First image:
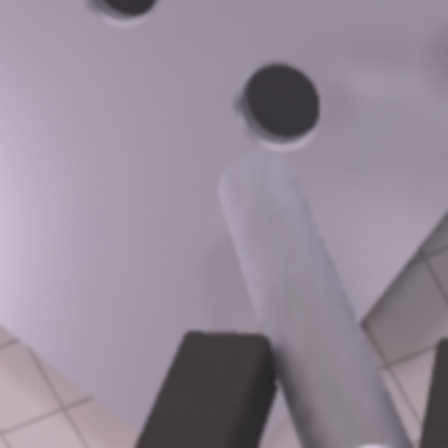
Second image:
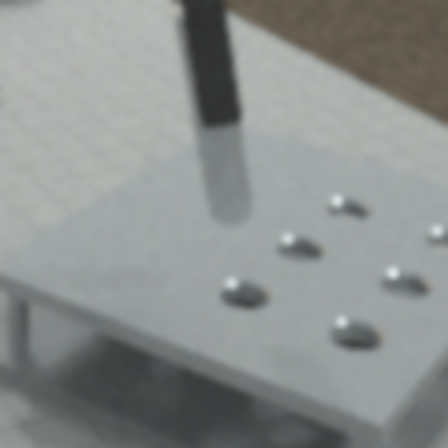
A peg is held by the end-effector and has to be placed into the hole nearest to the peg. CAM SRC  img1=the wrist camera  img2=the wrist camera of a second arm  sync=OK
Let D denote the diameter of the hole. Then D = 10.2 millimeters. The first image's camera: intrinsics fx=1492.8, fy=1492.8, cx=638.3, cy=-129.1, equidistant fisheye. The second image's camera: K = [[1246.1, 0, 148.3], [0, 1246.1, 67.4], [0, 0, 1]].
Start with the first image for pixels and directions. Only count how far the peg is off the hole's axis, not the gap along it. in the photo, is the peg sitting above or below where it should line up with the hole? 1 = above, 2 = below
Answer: 2
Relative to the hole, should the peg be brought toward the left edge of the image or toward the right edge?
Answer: It should be brought toward the left edge.
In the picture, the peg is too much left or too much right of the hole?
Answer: Too much right
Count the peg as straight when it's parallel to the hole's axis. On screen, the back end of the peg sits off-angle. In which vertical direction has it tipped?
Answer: Down
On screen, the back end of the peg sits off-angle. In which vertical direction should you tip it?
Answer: Up
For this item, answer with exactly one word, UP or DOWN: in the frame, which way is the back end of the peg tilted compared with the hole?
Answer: DOWN
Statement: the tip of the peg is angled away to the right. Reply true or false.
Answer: false
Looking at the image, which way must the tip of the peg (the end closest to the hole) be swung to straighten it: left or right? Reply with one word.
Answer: right
